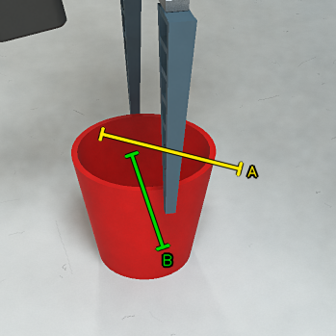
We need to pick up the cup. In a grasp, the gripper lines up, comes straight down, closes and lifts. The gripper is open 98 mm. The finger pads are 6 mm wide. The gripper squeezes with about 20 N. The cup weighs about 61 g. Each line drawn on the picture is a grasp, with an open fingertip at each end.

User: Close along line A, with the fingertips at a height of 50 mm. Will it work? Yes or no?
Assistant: No
